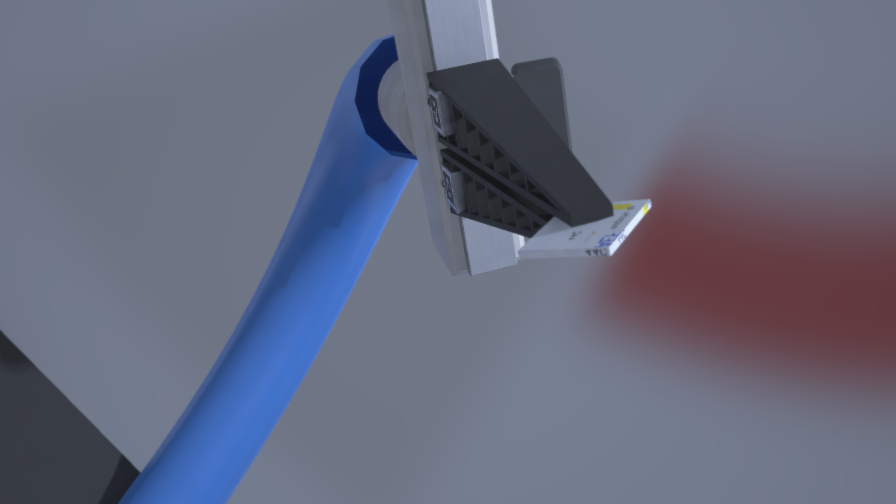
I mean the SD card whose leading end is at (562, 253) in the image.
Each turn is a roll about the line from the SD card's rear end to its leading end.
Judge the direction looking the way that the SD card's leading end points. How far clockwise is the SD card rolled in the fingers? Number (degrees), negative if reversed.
6

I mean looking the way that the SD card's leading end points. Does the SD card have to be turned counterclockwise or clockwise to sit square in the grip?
counterclockwise

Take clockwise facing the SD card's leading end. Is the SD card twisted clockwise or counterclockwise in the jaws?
counterclockwise

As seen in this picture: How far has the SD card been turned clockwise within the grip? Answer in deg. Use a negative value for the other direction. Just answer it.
-6
